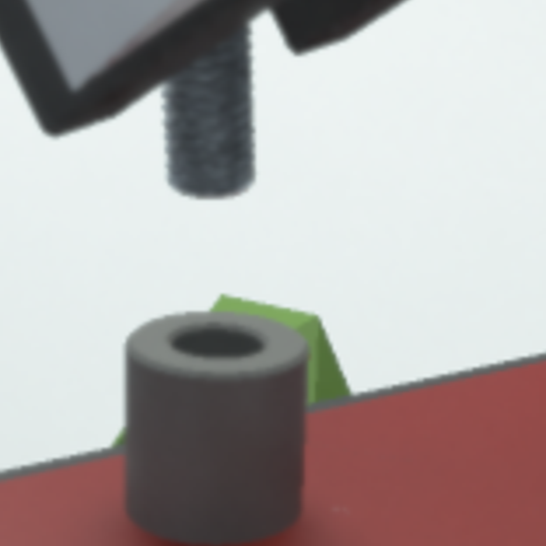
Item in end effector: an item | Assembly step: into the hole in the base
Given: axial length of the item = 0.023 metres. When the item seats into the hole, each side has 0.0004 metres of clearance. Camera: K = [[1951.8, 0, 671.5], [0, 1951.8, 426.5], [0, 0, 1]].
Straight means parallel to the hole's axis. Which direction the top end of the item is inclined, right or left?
It is inclined to the left.
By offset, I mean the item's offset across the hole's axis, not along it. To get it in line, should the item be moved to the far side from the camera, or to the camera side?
To the far side from the camera, 12.1 mm.
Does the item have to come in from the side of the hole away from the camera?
No
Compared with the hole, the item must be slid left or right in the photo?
Right
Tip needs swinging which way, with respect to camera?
Toward the camera.
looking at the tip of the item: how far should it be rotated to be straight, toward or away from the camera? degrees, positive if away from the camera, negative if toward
-9.6°
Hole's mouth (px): (218, 340)
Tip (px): (211, 181)
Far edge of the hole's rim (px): (218, 324)
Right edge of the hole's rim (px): (264, 341)
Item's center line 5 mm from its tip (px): (208, 111)
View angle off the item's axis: 63.9°
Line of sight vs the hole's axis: 68.9°
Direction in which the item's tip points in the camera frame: [-0.09, 0.84, 0.54]
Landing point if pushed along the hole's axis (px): (206, 402)
